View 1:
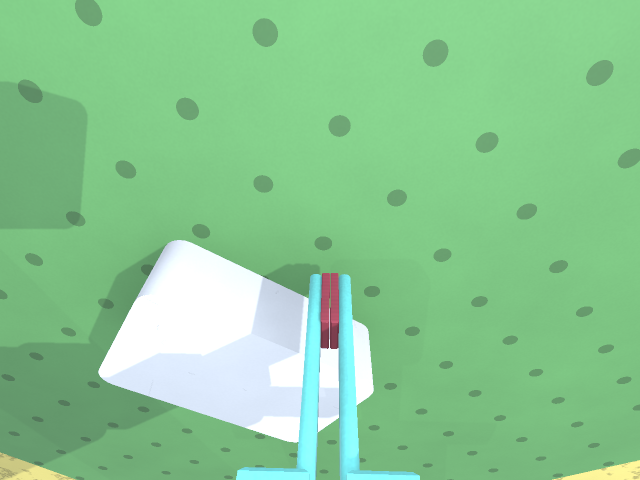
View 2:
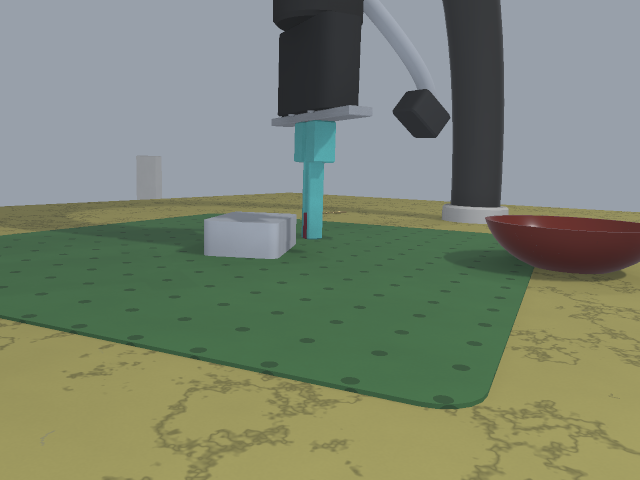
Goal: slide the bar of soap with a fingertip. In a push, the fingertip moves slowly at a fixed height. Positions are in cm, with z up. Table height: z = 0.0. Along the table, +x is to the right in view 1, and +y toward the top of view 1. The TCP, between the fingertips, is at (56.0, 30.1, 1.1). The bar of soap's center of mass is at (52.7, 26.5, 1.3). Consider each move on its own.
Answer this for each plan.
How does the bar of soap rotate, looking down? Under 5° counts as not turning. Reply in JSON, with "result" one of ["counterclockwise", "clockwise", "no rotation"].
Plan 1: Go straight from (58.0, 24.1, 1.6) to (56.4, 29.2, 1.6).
{"result": "counterclockwise"}
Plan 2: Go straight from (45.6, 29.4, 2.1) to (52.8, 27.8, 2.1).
{"result": "clockwise"}
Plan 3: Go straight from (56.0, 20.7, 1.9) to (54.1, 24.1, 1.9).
{"result": "no rotation"}
